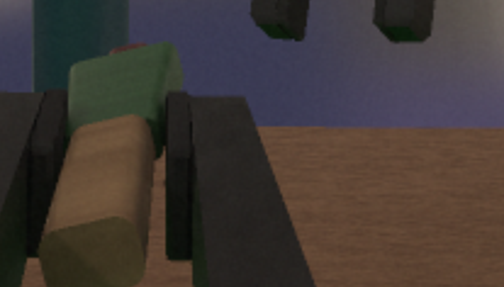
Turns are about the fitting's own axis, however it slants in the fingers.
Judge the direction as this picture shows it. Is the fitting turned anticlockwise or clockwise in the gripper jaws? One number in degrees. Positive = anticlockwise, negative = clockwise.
+15
